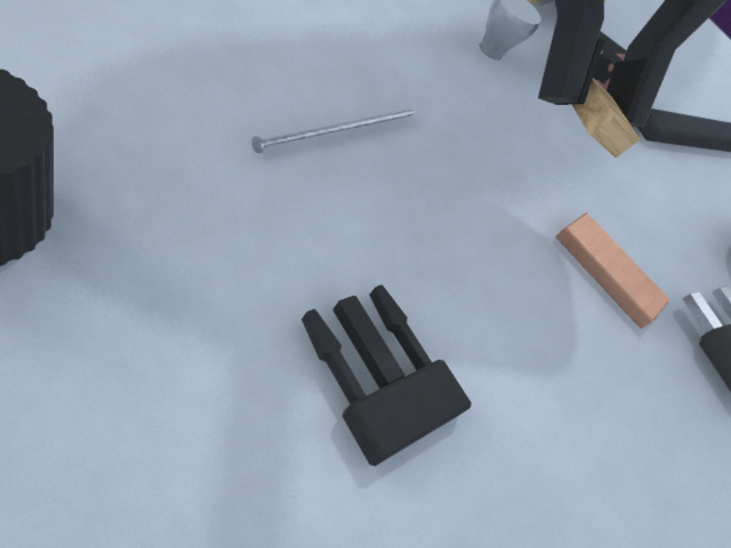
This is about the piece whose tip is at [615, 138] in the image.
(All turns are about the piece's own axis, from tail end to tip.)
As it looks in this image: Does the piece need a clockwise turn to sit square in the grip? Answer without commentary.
No
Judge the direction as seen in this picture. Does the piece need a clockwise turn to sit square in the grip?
No
